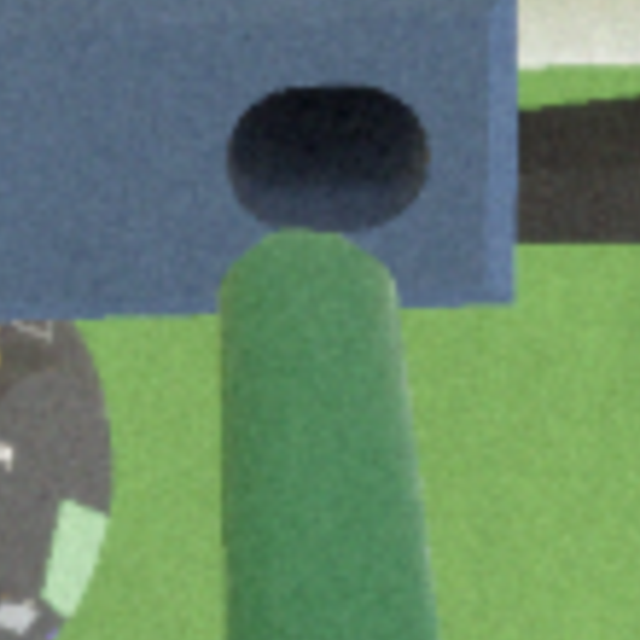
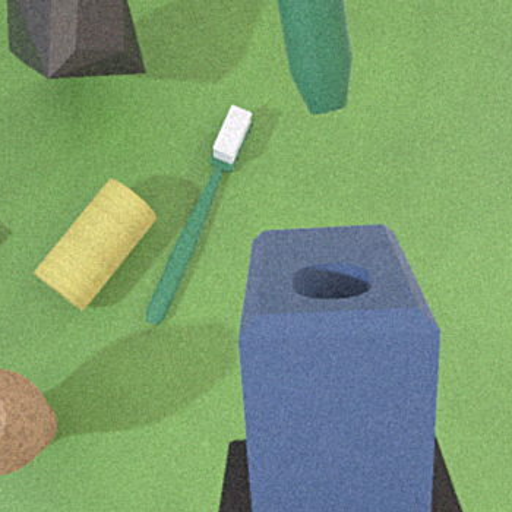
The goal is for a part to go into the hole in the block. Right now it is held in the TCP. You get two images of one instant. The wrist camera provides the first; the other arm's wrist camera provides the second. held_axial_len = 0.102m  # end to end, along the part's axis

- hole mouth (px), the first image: [327, 159]
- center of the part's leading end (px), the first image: [304, 262]
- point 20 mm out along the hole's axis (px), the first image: [337, 280]
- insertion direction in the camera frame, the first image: [0.06, -0.44, 0.89]
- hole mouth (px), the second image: [331, 280]
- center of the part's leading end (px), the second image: [328, 108]
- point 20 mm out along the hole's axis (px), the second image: [328, 81]
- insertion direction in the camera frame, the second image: [0.07, 0.89, 0.45]
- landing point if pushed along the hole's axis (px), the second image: [331, 275]
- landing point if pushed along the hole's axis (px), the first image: [299, 159]
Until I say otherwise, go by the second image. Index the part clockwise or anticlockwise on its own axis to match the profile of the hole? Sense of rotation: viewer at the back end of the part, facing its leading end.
anticlockwise
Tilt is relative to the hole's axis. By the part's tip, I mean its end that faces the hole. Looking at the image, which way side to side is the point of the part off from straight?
Right
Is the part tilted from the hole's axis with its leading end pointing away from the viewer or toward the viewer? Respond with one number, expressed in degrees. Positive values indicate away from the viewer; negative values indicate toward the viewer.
1.2
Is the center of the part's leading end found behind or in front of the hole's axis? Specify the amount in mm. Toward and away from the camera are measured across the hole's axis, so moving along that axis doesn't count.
1.6 mm behind
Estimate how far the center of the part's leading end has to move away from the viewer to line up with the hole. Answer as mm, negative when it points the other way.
-1.6
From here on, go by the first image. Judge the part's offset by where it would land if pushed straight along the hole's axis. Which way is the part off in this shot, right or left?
It's off to the left.
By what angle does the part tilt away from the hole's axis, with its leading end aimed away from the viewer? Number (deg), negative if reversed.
-8.4
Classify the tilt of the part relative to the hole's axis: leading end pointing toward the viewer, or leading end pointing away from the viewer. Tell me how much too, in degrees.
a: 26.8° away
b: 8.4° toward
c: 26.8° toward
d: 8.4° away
b
